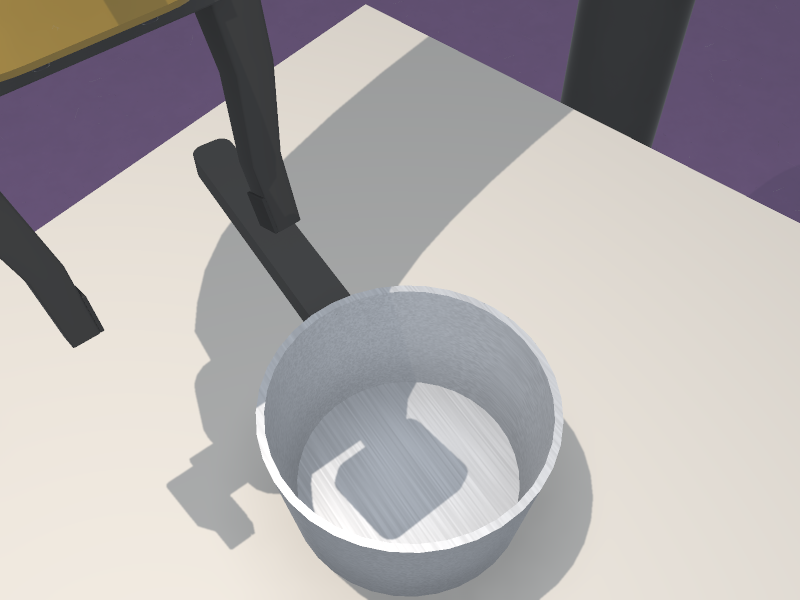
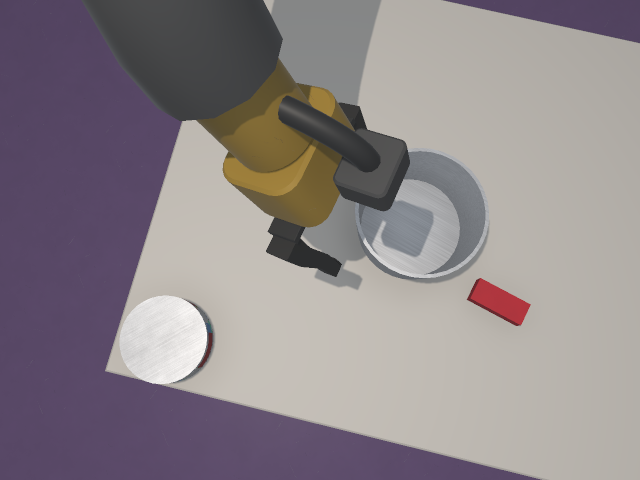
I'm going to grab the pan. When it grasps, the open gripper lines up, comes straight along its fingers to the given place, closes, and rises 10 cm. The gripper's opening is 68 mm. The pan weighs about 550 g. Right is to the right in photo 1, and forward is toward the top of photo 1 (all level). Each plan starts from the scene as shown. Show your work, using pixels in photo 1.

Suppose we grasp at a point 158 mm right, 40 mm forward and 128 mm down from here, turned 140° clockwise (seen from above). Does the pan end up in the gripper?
Open fingertips: (563, 436) and (575, 322)
Their height above the table: 23 mm
Way in: clear.
Between the pads: nothing. They close 13 mm to the side of it.
Answer: No

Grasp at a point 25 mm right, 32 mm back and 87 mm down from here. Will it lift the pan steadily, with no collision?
Open fingertips: (206, 520) and (345, 424)
Their height above the table: 65 mm
Way in: clear.
The fingers overlap it by 7 mm from their tips.
Width at the pads: 6 mm
Once gripped, the pads press on it head-on.
Weight: about 550 g
Center of mass: (398, 437)
That's more twist than the pads can resist.
Answer: No
